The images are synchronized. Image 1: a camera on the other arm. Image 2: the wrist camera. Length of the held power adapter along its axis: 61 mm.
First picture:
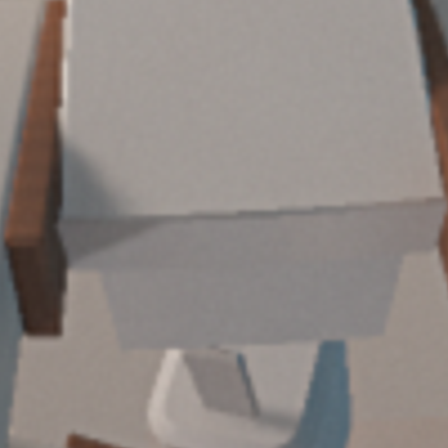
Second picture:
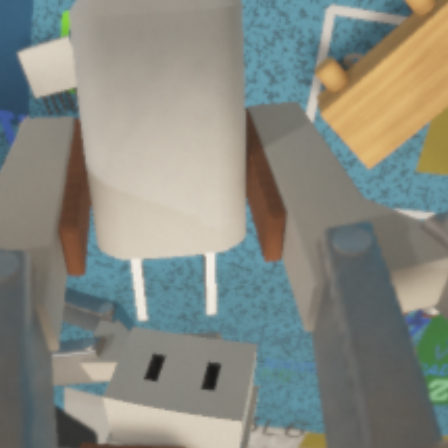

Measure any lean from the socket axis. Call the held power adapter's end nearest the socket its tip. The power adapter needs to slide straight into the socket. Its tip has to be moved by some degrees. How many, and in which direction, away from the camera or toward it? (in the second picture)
6.0 degrees, away from the camera.
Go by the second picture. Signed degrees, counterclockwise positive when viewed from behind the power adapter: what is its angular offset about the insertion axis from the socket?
+17.7
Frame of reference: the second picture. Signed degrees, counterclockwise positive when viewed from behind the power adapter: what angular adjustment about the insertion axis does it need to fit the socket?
-17.7
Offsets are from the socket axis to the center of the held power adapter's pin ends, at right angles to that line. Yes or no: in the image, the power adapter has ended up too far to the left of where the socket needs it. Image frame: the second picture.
Yes
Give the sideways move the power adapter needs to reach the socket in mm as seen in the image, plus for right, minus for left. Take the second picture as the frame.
+0.7 mm
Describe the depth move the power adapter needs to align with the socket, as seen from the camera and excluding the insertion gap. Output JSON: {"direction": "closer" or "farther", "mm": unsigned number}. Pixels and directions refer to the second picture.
{"direction": "farther", "mm": 1.7}
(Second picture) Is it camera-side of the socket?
Yes.
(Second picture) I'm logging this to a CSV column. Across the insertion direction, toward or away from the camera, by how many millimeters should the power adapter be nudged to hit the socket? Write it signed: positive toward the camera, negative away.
-1.7
